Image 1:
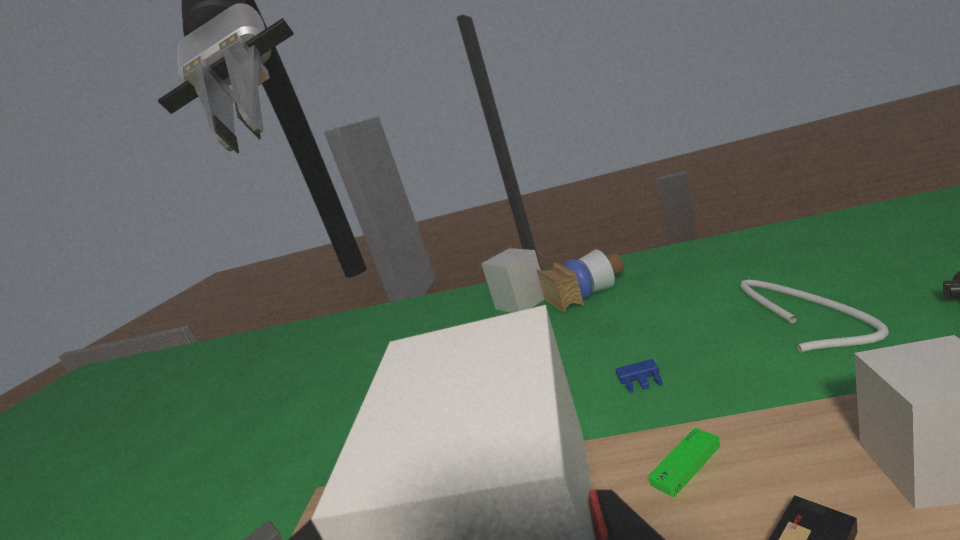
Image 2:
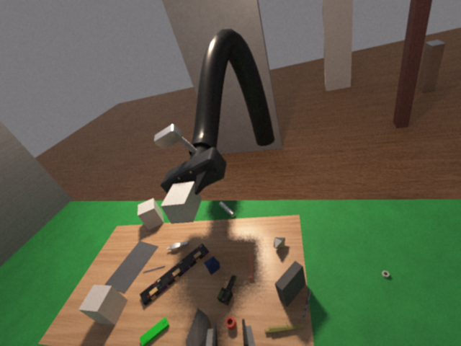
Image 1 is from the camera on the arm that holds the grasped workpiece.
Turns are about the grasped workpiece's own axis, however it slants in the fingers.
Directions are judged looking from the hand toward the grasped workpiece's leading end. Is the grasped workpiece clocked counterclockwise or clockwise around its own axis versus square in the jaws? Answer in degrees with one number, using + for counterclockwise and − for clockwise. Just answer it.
17

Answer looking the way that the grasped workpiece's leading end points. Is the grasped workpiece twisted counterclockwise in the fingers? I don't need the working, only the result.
yes
